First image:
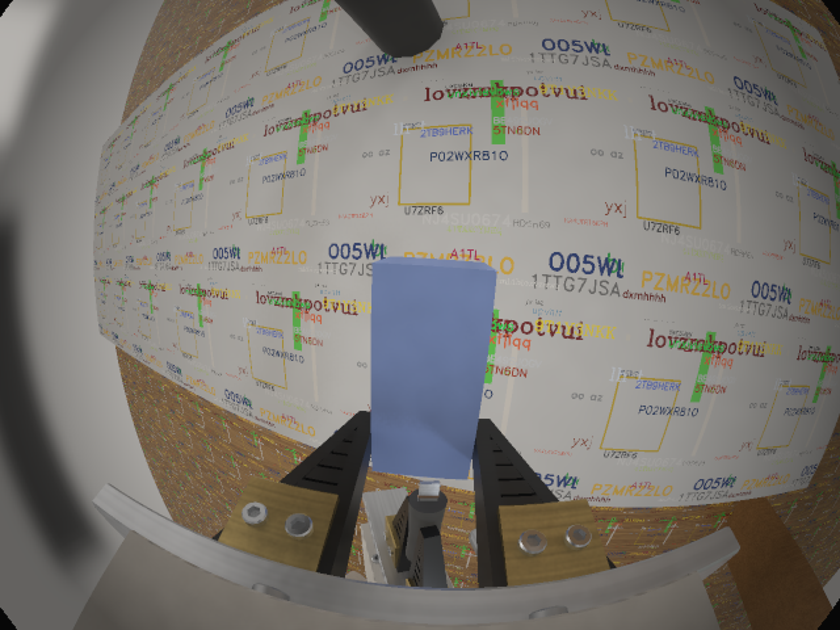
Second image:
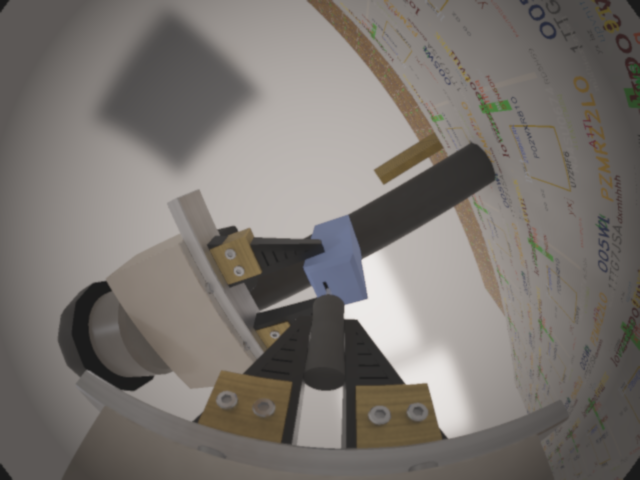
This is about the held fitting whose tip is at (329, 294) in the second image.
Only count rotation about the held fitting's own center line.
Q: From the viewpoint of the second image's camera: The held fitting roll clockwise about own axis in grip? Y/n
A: no
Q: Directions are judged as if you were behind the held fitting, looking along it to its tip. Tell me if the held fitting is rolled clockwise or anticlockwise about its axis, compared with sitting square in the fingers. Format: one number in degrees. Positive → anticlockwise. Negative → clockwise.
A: +14
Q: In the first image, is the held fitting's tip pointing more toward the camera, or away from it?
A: toward
